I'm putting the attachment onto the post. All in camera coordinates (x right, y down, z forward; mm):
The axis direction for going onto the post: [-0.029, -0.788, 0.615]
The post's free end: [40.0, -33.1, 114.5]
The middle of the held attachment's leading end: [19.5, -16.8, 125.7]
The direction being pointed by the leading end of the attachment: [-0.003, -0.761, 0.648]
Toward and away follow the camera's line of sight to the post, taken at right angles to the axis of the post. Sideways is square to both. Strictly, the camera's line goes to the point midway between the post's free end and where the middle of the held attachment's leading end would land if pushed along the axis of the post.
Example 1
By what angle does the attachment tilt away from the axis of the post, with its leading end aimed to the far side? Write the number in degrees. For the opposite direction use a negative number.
2.8

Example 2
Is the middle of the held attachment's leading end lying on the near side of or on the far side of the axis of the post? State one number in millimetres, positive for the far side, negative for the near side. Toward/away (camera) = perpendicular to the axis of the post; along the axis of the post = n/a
9.6

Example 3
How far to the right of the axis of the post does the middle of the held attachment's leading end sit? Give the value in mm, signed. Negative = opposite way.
-26.2

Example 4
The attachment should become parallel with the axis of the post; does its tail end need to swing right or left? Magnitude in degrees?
0.5° right
